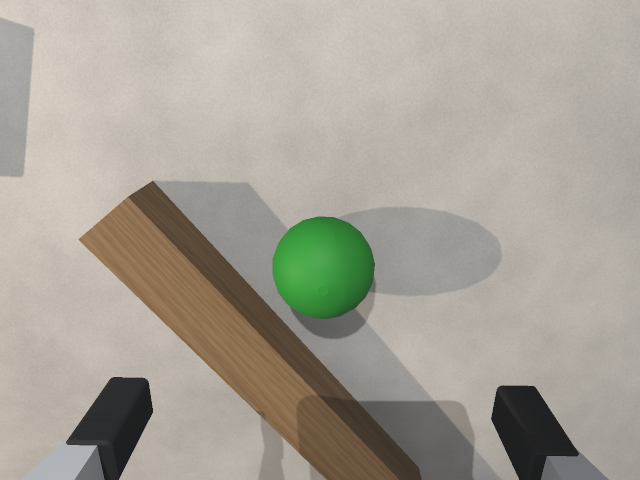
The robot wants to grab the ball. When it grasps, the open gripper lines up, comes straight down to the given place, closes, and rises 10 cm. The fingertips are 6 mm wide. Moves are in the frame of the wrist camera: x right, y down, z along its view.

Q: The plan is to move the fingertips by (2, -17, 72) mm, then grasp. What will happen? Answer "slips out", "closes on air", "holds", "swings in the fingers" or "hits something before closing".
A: slips out

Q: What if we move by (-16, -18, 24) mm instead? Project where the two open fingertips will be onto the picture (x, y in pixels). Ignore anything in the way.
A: (126, 291) and (395, 296)
